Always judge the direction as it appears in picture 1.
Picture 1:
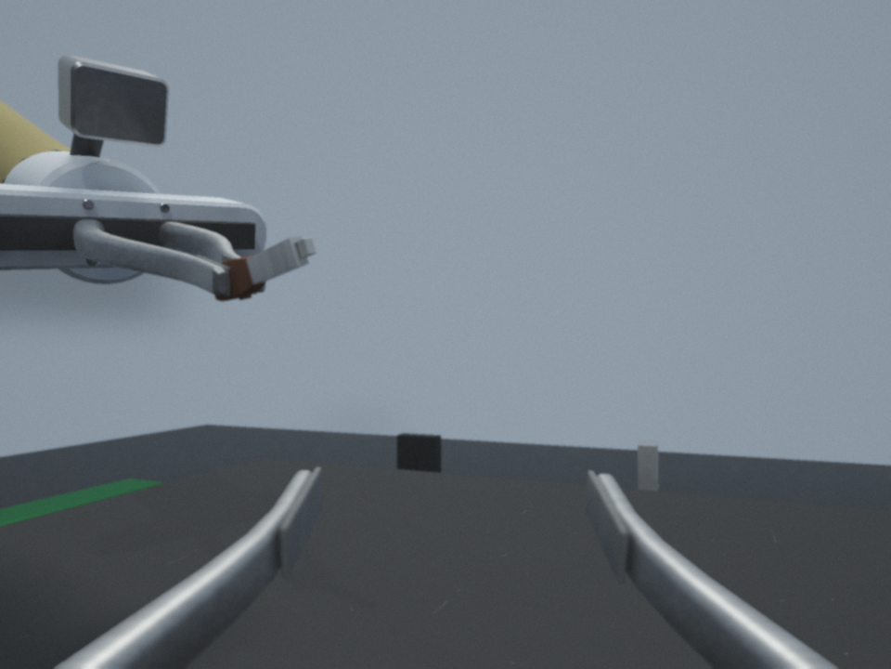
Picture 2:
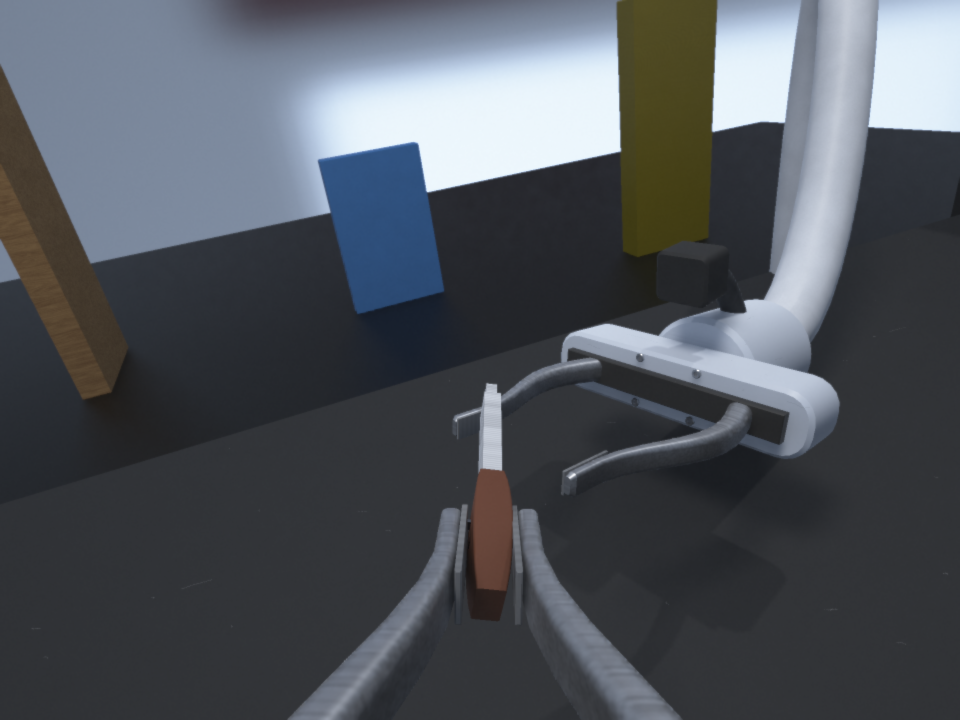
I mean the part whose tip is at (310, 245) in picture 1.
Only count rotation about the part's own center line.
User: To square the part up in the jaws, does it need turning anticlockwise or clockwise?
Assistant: clockwise

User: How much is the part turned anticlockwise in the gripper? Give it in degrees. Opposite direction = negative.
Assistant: +8
